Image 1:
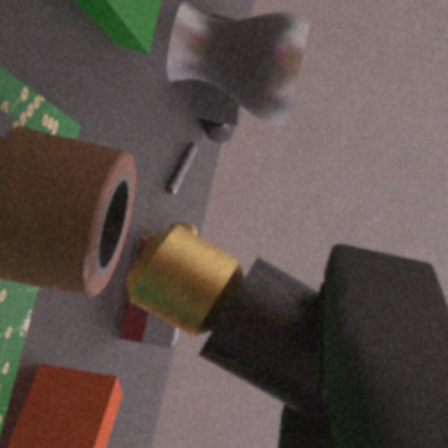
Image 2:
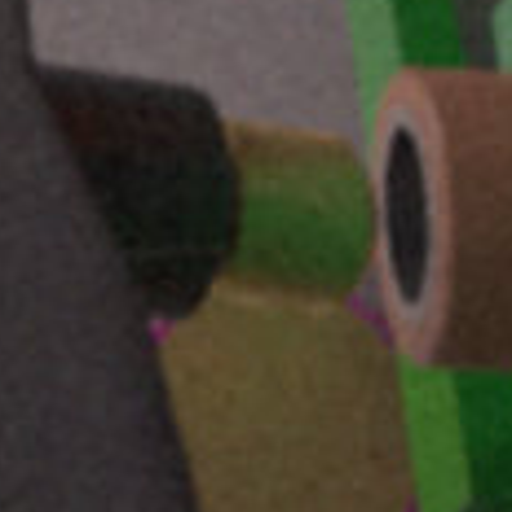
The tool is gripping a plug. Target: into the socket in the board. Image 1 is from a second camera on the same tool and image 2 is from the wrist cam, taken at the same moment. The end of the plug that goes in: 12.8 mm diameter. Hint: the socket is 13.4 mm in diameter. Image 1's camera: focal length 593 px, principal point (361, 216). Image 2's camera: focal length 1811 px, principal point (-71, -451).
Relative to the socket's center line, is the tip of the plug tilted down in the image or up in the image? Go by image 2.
down
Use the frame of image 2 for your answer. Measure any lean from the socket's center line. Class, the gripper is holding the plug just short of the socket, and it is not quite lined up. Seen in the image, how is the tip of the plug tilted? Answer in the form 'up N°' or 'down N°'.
down 5°
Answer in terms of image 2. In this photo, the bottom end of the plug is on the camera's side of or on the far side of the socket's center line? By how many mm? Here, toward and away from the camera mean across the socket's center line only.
4.1 mm to the camera's side
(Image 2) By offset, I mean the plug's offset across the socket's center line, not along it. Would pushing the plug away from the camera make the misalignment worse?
No
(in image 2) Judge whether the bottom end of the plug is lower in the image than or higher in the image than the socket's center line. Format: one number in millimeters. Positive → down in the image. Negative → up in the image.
1.0
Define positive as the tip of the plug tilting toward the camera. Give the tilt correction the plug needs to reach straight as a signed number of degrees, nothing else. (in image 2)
18
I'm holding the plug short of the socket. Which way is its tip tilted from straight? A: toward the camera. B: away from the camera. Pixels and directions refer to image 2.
B
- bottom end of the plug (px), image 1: (144, 256)
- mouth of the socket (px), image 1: (114, 224)
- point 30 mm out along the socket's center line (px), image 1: (311, 265)
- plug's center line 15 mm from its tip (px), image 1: (234, 307)
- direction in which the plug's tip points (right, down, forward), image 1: [-0.85, -0.52, -0.12]
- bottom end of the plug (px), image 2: (346, 225)
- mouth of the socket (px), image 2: (406, 214)
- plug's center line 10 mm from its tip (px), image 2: (227, 208)
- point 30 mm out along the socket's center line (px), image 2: (19, 199)
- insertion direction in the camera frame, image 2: [1.00, 0.04, 0.00]
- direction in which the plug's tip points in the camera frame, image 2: [0.94, 0.22, 0.26]
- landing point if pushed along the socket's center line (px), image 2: (421, 227)
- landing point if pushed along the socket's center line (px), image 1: (104, 248)
